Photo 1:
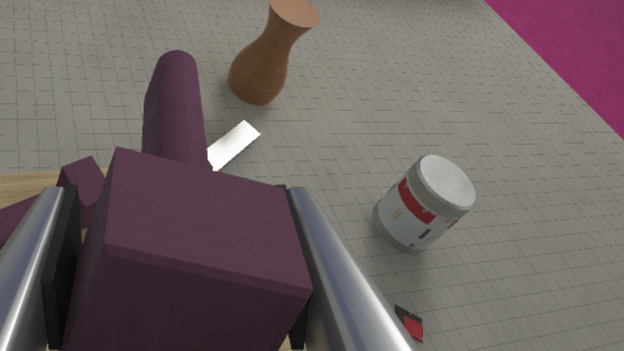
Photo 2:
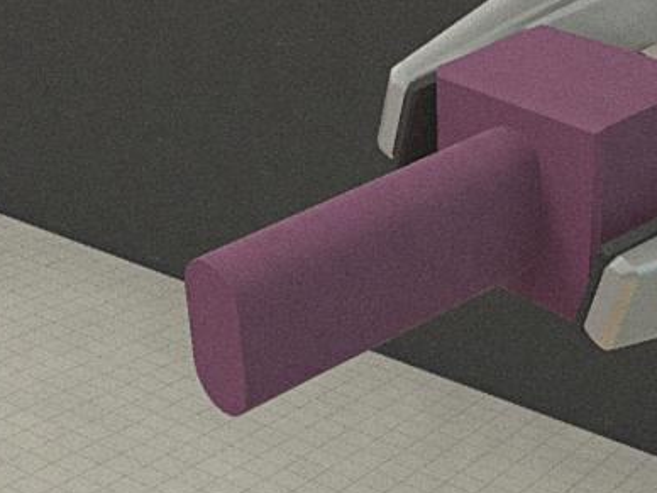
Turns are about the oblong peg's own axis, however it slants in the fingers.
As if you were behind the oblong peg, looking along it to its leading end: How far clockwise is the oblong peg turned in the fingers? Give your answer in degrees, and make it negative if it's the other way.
18
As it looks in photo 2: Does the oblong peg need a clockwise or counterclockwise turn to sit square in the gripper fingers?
clockwise
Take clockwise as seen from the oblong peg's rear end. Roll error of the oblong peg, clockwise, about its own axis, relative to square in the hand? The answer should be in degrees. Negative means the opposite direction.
18
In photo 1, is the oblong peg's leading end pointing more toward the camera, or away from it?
away
